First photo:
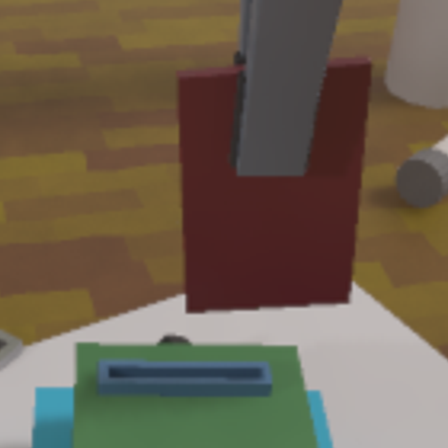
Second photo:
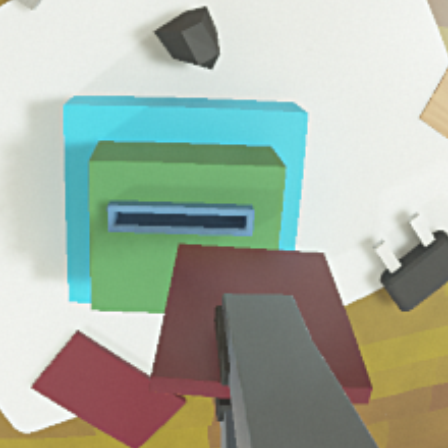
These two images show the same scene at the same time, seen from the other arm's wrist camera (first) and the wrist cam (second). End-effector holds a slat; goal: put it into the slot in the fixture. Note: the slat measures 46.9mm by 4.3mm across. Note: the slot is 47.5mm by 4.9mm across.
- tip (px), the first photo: (266, 304)
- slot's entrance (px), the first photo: (184, 371)
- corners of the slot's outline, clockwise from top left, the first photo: (107, 365), (261, 366), (262, 377), (107, 375)
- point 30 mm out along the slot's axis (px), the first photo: (191, 293)
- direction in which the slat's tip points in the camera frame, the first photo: [0.08, 0.76, 0.64]
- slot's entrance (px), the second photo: (180, 221)
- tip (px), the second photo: (251, 254)
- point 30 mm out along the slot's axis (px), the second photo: (182, 254)
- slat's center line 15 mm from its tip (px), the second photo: (253, 273)
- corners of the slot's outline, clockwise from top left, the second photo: (114, 212), (246, 216), (245, 229), (114, 225)
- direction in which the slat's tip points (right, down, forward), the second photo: [0.16, -0.33, 0.93]
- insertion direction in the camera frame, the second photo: [0.07, -0.33, 0.94]
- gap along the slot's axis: 26.6 mm
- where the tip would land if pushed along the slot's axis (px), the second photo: (241, 224)
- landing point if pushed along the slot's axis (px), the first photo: (257, 373)
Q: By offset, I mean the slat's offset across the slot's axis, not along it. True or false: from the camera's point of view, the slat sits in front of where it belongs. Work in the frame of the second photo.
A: False
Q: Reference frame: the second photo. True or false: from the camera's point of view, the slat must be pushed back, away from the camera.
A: False
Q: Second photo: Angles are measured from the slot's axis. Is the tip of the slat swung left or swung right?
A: It's swung right.
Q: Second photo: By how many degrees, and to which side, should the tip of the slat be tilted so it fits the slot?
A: 5° to the left
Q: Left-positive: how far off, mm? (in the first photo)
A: -21.9 mm
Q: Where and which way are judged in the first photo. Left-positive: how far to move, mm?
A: 21.9 mm
